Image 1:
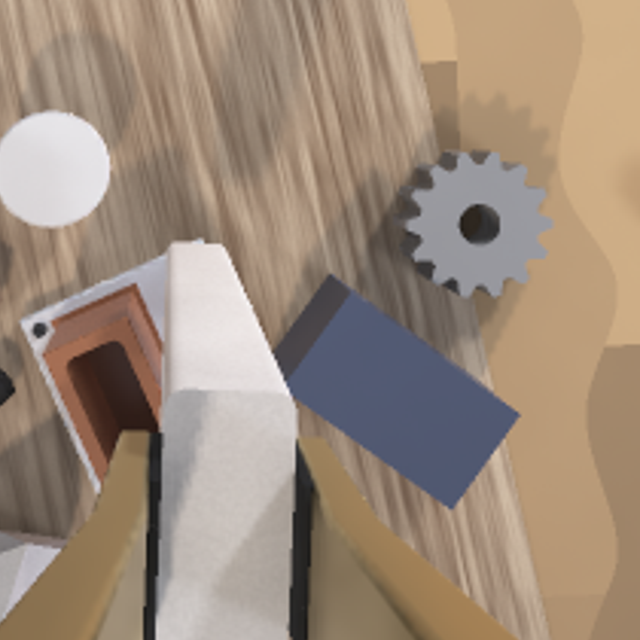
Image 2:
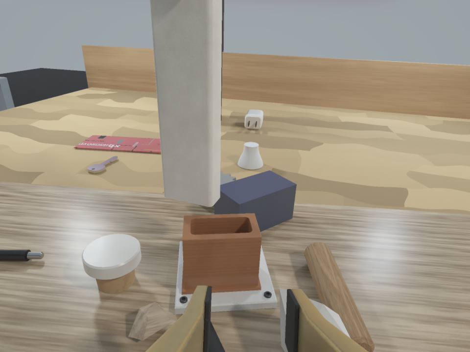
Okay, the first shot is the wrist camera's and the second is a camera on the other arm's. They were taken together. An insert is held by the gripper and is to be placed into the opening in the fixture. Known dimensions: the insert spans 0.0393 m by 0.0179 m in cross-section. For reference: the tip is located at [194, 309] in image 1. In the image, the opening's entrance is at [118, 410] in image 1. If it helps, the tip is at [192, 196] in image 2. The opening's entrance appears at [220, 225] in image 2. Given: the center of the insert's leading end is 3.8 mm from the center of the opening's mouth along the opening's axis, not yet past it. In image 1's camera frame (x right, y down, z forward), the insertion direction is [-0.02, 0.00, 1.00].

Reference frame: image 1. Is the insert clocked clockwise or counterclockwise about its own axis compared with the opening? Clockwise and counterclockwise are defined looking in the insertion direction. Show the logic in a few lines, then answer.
Across its tip, its midline runs from [164, 307] to [224, 310]
Matched to the opening, that would run from [166, 321] to [221, 296]
So it's rolled about 26° clockwise
=> Clockwise
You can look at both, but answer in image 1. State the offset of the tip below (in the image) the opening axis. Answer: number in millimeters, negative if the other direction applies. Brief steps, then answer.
Tip at [194, 309], opening at [118, 410]
Gap along the axis ≈ 3.8 mm
Pushed straight in, it lands at [193, 306]
Its miss has a component of 103.5 px up in the image
Scale that way ≈ 3.32 px/mm
Offset = 103.5 / 3.32 = 31.2 mm
=> -31.2
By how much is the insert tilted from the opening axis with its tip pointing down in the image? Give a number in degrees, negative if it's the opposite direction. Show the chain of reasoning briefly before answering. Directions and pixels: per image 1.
Tip at [194, 309]
50 mm back along its center line: [200, 351]
If it were straight, that would be at [200, 351]
The difference has a component of 0.0 px down in the image
At about 4.14 px/mm, that's 0.0 / 4.14 = 0.0 mm
Its tail end leans asin(0.0 / 50) = 0° that way
=> 0
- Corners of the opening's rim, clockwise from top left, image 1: [62, 362], [119, 336], [173, 458], [116, 483]
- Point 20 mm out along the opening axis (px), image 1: [114, 433]
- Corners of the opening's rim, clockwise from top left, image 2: [190, 218], [248, 216], [253, 232], [190, 235]
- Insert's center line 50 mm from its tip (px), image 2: [190, 131]
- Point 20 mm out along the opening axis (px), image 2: [221, 199]
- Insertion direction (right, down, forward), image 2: [-0.03, 0.90, 0.43]
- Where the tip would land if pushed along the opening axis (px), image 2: [192, 200]
